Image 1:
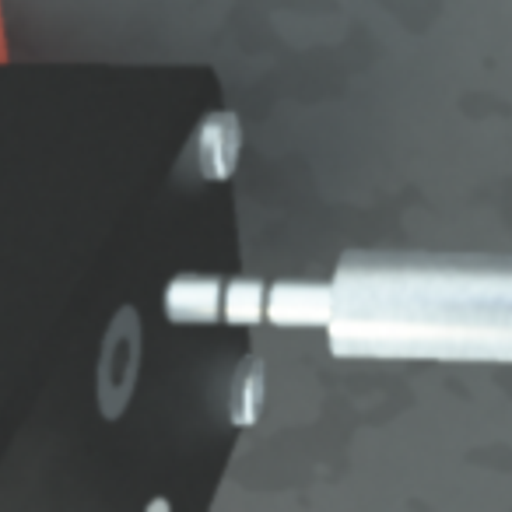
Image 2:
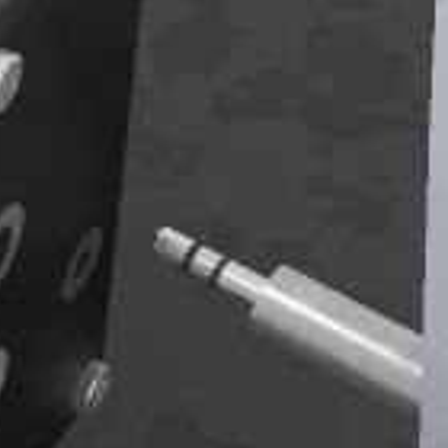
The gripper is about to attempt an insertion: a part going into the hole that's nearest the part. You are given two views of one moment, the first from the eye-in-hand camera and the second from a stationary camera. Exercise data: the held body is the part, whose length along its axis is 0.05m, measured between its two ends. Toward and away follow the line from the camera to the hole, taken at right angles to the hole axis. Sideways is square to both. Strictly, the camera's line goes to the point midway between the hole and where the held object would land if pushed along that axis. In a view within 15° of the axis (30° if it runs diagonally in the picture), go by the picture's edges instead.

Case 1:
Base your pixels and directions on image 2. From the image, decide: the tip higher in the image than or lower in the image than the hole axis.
Higher
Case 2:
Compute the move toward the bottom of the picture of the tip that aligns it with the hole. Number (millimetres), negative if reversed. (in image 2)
6
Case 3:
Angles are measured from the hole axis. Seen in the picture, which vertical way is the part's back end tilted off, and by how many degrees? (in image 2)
Down, 3°
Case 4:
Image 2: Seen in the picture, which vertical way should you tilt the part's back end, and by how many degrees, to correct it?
Up, 3°
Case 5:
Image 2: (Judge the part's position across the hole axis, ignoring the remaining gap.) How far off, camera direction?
4 mm too far from the camera.
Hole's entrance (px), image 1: (119, 361)
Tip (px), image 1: (169, 296)
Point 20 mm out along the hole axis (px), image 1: (356, 367)
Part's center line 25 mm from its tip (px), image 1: (476, 305)
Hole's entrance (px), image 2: (82, 263)
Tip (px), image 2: (155, 238)
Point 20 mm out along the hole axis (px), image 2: (247, 337)
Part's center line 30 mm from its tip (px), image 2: (398, 366)
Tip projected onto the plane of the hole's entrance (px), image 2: (113, 219)
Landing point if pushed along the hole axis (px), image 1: (107, 295)
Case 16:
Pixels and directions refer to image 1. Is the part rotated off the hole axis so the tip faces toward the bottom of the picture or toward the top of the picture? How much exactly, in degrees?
0°
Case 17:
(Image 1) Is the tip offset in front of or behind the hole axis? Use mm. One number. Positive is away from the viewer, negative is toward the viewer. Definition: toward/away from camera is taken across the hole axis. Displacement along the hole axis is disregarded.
-5
